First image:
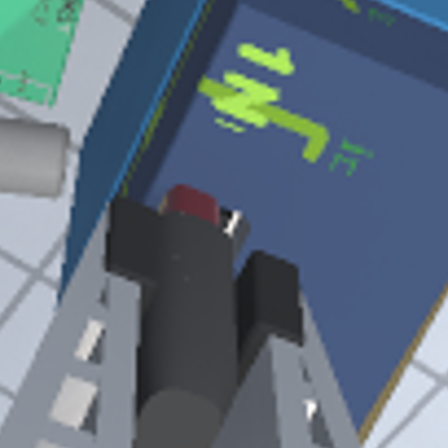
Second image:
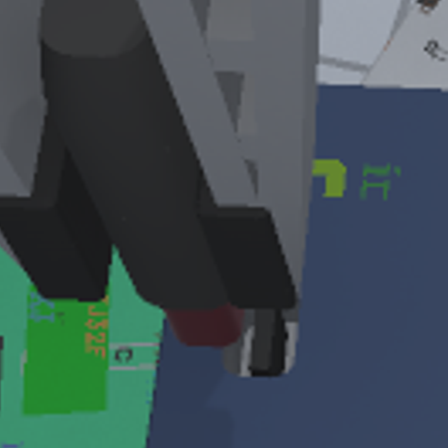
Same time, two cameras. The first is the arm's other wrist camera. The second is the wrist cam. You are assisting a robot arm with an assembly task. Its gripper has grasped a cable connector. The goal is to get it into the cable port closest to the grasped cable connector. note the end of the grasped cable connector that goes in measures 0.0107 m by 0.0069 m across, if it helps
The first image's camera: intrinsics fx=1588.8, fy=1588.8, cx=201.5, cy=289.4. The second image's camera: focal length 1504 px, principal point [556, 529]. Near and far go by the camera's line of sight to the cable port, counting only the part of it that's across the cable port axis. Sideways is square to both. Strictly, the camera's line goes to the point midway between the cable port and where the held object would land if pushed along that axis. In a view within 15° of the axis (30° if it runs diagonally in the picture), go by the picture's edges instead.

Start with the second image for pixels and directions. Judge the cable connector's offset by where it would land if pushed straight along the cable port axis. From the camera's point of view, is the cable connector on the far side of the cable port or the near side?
The far side

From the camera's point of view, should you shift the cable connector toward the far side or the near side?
The near side

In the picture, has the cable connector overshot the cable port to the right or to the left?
It has overshot to the left.
